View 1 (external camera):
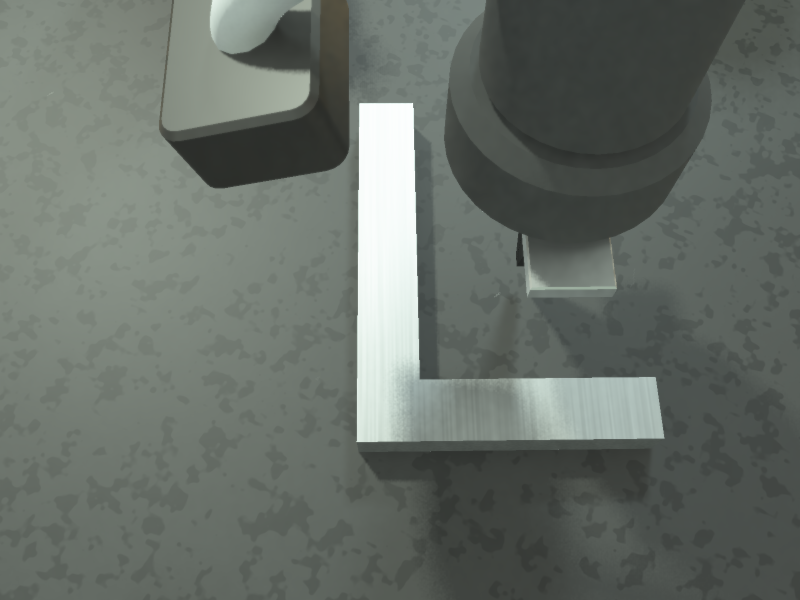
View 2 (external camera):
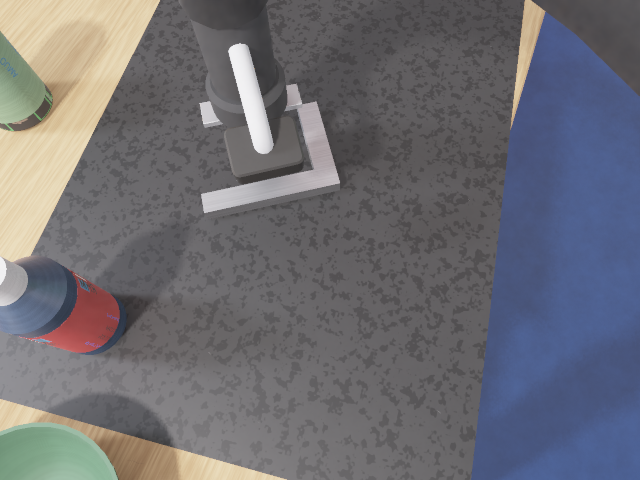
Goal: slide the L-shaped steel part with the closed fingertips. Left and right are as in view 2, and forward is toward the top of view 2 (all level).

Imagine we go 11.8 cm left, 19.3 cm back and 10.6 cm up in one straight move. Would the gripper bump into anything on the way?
No
